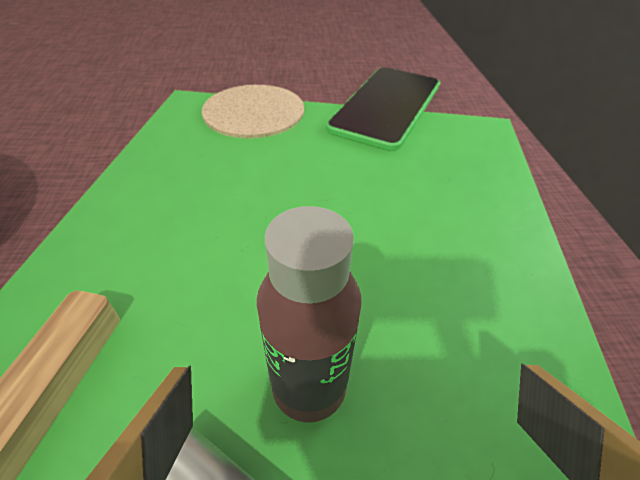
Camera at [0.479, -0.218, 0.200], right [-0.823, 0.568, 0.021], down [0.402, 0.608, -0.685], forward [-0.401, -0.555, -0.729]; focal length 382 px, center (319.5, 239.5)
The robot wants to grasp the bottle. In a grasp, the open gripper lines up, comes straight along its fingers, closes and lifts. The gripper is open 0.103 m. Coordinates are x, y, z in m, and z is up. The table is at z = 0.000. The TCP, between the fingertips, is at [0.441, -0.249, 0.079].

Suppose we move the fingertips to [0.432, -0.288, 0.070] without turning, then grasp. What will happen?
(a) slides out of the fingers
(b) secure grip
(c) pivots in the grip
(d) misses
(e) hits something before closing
b

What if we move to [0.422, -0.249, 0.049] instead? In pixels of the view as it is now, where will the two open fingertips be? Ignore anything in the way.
[256, 398] and [517, 396]

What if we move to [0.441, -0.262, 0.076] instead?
[179, 366] and [482, 364]

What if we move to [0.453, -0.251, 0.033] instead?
[187, 455] and [449, 452]
